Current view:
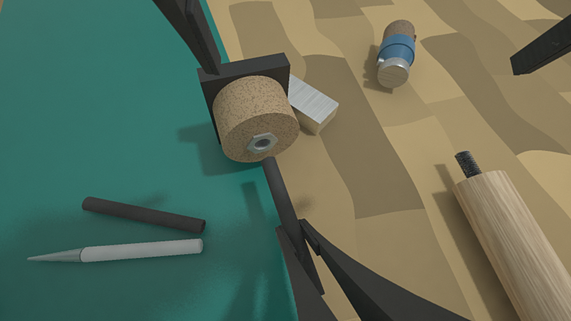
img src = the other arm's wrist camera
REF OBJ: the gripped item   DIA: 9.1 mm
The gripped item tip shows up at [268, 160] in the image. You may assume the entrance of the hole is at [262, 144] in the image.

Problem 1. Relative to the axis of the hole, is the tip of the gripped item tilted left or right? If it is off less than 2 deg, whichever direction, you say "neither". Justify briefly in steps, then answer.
Tip at [268, 160]
50 mm back along its center line: [296, 241]
If it were straight, that would be at [296, 241]
The difference has a component of 0.0 px left
At about 1.96 px/mm, that's 0.0 / 1.96 = 0.0 mm
Its tail end leans asin(0.0 / 50) = 0° that way
Answer: neither
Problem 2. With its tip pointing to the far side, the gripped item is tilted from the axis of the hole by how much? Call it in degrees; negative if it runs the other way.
0
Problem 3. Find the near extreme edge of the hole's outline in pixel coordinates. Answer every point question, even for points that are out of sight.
[261, 140]
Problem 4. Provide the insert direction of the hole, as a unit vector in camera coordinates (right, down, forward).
[-0.32, -0.83, 0.45]
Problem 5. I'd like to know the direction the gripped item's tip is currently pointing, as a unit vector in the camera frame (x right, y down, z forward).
[-0.32, -0.83, 0.45]
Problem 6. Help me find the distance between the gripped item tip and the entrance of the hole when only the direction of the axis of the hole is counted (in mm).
11.2
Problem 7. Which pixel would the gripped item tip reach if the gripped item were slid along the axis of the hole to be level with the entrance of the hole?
[262, 145]
